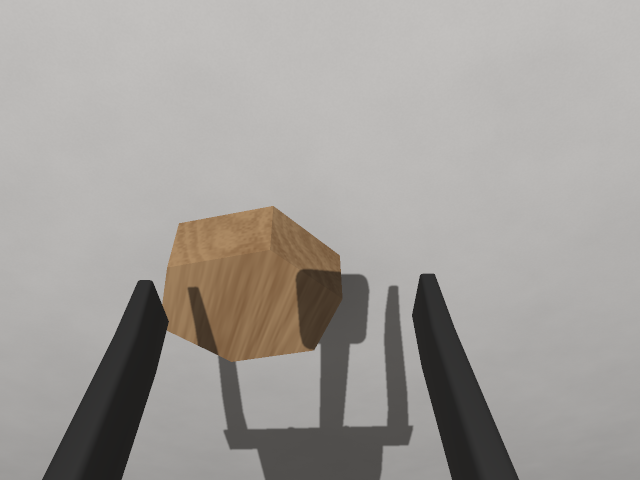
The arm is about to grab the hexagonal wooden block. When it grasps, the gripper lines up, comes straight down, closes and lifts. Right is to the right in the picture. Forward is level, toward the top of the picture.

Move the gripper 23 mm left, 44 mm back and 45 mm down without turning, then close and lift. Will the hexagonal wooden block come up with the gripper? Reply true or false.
false
